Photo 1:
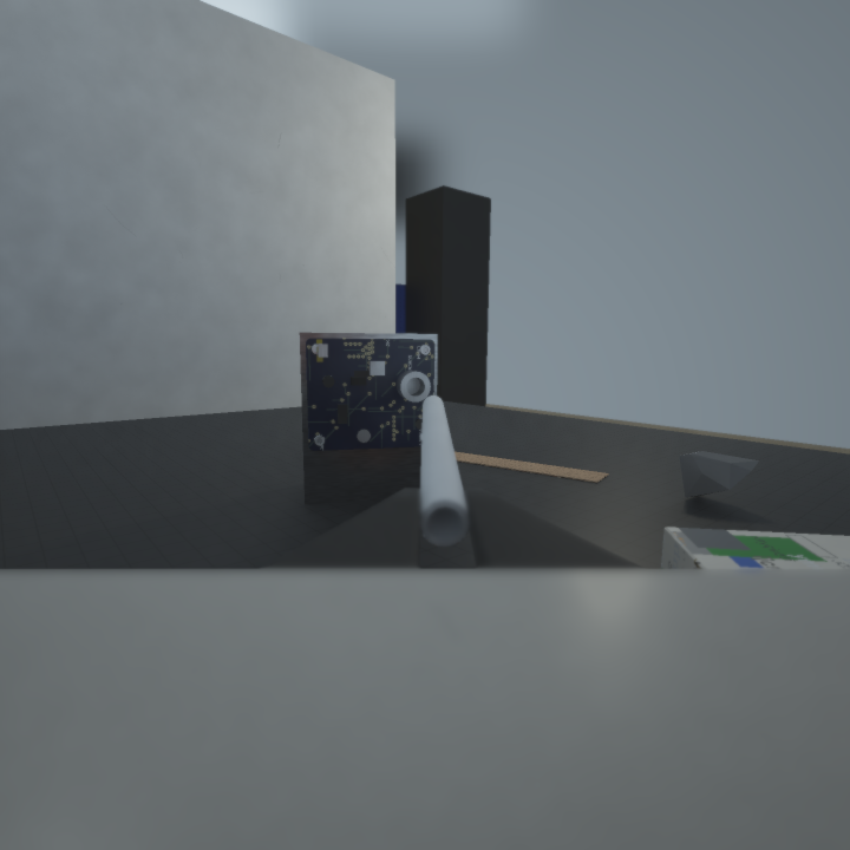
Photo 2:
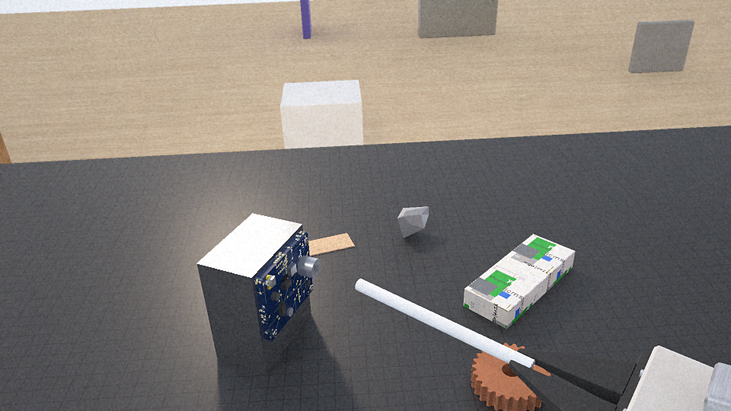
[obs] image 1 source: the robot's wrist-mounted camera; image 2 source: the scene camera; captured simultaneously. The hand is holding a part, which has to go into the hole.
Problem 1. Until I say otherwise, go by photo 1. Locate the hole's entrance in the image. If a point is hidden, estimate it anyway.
x=415, y=386
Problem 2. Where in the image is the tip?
x=433, y=405
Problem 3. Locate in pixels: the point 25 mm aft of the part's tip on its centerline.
x=434, y=415
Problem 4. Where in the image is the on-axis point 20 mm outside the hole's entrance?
x=424, y=390
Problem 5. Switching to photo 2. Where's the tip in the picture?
x=358, y=284
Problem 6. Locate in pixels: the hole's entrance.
x=316, y=268
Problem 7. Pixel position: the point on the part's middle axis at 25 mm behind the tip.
x=386, y=297
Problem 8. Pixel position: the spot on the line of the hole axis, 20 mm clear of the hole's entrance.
x=340, y=274
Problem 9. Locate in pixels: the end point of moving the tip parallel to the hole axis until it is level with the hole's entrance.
x=317, y=274
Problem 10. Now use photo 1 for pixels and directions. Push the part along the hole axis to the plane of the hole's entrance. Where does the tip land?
x=416, y=397
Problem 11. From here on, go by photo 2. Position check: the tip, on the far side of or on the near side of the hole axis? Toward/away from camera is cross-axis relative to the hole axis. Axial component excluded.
far side
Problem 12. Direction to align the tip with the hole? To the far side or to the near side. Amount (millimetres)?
3.9 mm to the near side
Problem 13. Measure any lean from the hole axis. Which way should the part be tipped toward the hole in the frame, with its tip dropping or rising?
dropping
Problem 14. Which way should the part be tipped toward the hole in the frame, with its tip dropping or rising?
dropping
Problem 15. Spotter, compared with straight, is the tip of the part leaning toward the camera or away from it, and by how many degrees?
Away from the camera, 8.4°
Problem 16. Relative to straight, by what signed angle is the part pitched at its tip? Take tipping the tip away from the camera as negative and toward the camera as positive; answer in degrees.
-8.4°
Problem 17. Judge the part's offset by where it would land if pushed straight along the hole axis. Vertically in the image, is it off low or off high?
Low
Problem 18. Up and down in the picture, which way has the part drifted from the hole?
Down
